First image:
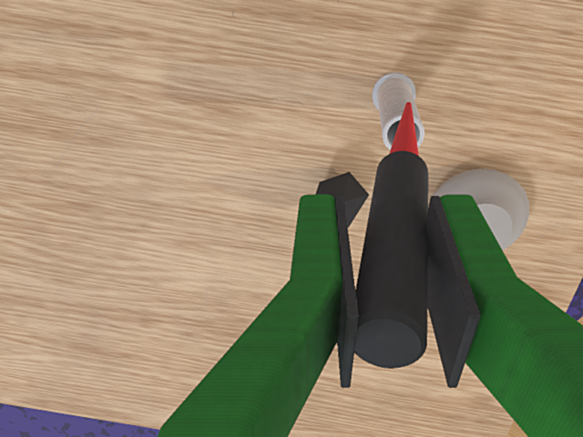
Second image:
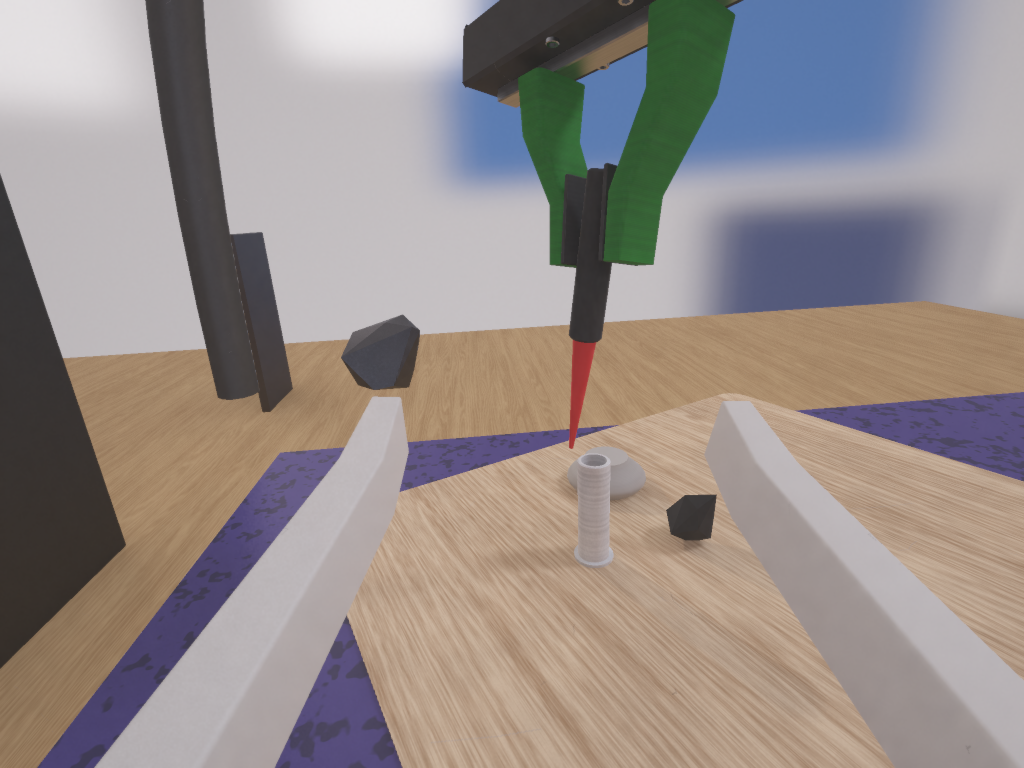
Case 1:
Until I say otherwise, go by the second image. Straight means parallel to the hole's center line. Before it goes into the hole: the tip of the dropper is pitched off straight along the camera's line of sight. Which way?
Away from the lens
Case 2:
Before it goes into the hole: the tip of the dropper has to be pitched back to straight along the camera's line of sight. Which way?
Toward the lens
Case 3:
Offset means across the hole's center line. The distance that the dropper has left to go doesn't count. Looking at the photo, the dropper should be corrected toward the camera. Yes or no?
No
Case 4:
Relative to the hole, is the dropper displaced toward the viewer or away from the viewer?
Toward the viewer
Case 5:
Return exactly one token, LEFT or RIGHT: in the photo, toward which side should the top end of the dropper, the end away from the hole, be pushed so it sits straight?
LEFT
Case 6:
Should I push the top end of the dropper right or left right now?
Left
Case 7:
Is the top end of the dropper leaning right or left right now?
Right
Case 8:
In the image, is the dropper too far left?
Yes
